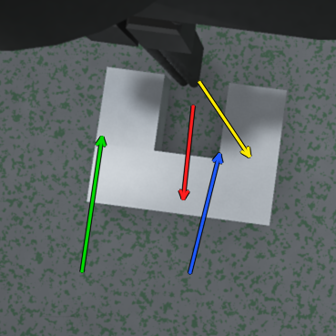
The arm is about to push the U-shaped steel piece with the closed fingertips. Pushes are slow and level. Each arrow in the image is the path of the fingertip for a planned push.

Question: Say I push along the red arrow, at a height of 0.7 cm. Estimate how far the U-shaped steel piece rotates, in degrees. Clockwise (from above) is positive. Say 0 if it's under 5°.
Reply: 0
